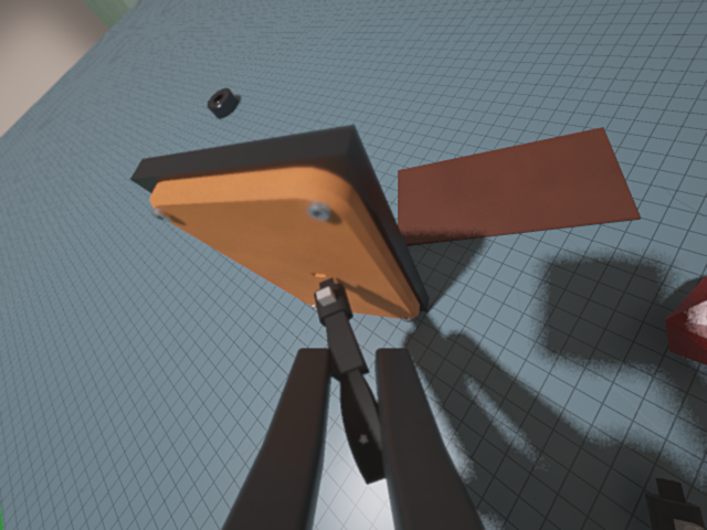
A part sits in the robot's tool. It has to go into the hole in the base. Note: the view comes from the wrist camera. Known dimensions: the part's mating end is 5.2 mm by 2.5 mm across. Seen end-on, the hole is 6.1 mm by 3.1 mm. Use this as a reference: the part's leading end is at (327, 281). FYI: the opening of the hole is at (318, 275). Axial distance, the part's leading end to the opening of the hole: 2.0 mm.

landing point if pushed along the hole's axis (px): (328, 276)
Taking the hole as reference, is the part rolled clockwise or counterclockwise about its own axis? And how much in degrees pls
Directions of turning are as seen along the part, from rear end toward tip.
Unclear from this view: probably between 25° clockwise and 8° counterclockwise. I'd look again from closer, or from another side.
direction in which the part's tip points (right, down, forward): [-0.26, -0.74, 0.62]
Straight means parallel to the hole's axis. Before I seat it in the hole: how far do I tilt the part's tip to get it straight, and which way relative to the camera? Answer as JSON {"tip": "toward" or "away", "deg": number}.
{"tip": "toward", "deg": 25}
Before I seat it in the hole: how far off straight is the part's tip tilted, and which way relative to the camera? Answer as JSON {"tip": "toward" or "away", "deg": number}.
{"tip": "away", "deg": 25}
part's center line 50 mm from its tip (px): (370, 448)
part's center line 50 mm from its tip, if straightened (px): (283, 448)
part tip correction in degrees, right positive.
23
